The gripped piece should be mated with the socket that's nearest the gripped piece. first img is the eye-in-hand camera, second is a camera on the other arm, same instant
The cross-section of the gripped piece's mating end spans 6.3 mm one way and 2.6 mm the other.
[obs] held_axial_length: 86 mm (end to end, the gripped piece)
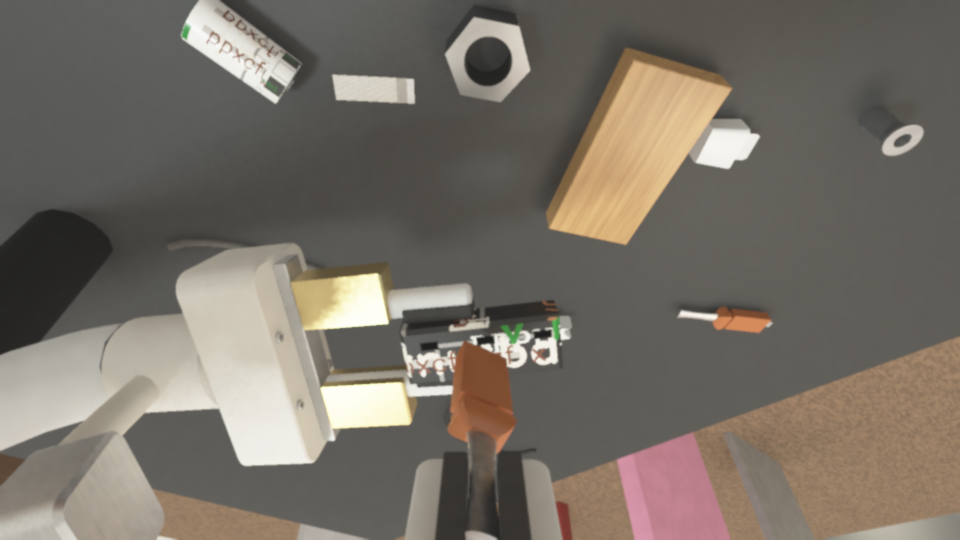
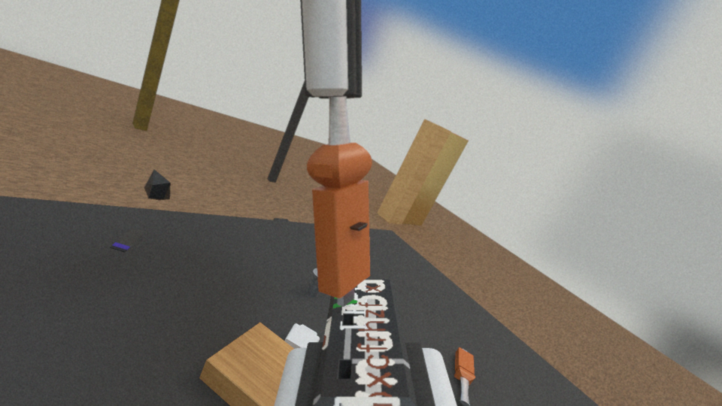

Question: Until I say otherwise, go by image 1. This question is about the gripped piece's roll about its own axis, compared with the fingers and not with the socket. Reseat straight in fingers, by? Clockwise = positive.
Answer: -26°
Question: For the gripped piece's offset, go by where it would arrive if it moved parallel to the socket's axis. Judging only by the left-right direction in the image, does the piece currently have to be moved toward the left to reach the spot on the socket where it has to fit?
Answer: No
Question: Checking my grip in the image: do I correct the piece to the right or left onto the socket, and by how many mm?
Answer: Right, 1.9 mm
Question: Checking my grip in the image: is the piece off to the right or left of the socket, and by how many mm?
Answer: Left, 1.9 mm
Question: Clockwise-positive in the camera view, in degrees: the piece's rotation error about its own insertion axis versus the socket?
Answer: 33°
